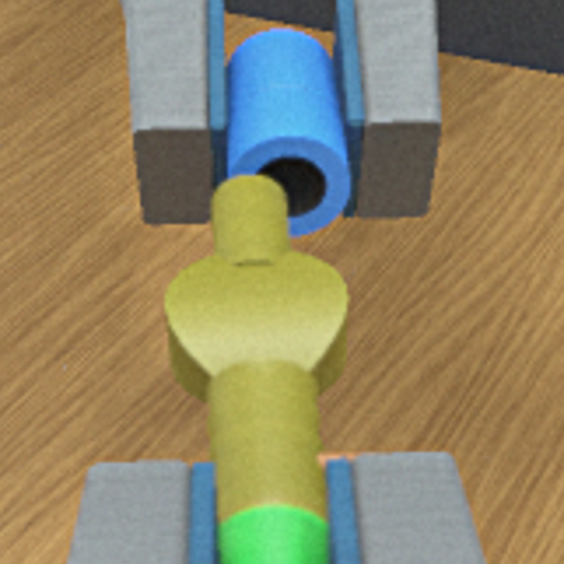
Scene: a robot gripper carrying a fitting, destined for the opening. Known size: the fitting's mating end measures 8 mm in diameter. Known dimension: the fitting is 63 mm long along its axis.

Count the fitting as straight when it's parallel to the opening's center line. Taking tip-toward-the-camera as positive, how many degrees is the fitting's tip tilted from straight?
9.5 degrees

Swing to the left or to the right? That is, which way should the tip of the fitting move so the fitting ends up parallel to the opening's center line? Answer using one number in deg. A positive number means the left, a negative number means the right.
-0.8

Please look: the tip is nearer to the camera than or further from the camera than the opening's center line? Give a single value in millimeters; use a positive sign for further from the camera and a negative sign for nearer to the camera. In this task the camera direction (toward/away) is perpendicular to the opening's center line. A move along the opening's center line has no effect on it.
-1.8

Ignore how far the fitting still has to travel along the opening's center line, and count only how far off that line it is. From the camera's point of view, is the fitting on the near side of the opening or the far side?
The near side.

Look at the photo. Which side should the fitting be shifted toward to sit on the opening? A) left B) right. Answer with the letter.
B
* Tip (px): [248, 199]
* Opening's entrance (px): [289, 187]
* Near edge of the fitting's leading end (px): [247, 174]
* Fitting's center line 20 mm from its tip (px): [258, 346]
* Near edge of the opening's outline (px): [287, 155]
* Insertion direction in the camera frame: [-0.02, -0.49, 0.87]
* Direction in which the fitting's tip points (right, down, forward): [-0.05, -0.63, 0.78]

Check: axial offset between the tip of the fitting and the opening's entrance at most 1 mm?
No
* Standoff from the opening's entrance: 4.4 mm
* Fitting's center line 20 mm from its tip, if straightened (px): [253, 322]
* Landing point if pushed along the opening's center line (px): [247, 176]
